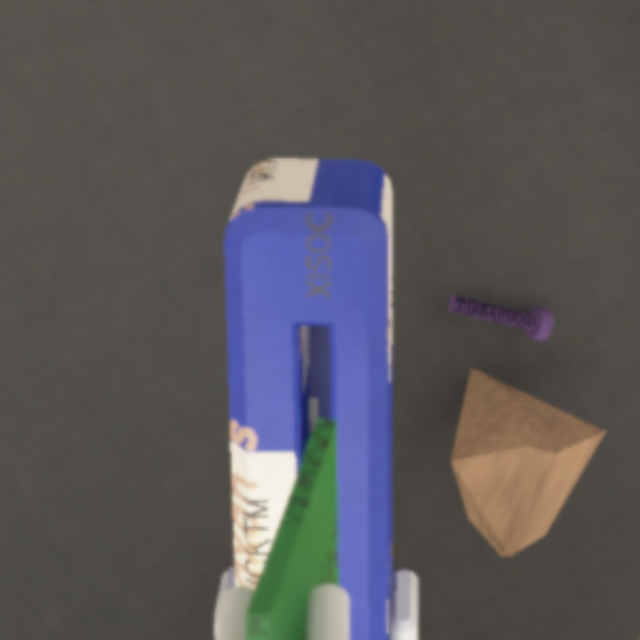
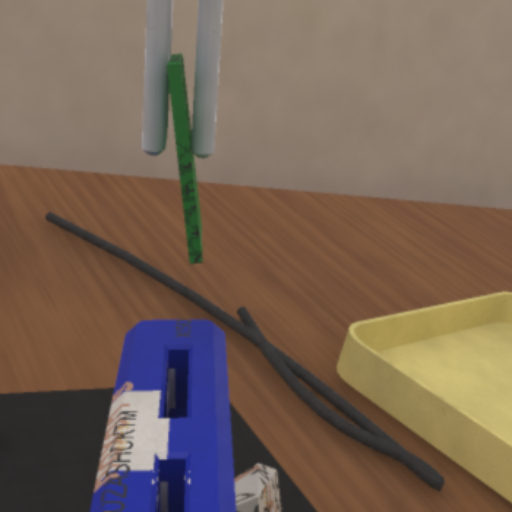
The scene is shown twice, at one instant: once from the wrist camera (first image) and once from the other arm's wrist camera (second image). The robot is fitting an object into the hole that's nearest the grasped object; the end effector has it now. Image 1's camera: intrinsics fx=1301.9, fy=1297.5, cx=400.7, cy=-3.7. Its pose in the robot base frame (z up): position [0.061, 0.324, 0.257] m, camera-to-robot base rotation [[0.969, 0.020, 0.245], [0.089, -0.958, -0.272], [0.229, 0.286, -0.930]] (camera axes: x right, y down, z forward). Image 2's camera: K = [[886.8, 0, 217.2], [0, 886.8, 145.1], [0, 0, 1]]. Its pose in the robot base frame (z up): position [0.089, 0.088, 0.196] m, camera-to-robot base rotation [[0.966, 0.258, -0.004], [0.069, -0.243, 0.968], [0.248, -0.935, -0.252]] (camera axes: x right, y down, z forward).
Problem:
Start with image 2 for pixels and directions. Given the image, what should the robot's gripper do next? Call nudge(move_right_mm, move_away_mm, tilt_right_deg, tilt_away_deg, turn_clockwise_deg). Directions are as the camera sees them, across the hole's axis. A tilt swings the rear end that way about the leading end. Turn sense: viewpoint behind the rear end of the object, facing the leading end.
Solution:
nudge(-3.6, -2.8, 6, -3, 0)
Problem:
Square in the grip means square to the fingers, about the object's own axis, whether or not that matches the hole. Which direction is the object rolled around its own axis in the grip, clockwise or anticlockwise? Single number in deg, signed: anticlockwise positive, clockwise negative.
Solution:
+1
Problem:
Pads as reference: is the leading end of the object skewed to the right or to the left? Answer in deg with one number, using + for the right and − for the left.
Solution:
+9
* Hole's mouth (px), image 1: x=315, y=421
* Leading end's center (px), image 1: x=328, y=520
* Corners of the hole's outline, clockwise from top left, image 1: x=298, y=327, x=329, y=328, x=331, y=511, x=301, y=510
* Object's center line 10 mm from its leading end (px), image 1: x=311, y=579
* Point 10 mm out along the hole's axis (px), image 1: x=307, y=468
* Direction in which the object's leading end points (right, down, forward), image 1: [0.12, -0.19, 0.97]
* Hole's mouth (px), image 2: x=177, y=378
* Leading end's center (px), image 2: x=196, y=243
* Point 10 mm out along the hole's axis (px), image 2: x=176, y=324
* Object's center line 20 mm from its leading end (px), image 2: x=183, y=129
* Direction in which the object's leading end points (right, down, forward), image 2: [0.10, 0.98, 0.16]
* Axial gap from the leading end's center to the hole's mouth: 24 mm
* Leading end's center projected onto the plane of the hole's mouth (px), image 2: x=197, y=370
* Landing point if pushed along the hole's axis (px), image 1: x=343, y=401
